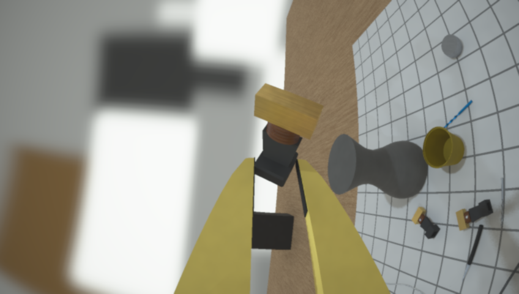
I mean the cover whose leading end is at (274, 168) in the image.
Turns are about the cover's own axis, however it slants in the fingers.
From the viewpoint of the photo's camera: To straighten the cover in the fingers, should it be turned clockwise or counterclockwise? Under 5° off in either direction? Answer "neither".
counterclockwise

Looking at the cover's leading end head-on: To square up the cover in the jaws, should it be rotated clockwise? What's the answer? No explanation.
yes

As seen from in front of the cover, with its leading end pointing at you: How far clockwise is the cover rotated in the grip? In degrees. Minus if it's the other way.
-26.8
